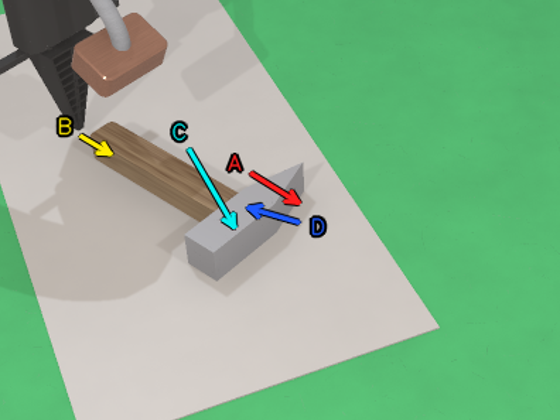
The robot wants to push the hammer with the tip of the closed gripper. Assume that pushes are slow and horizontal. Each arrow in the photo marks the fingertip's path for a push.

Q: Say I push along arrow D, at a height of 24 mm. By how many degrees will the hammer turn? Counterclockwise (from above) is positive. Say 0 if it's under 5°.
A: 9
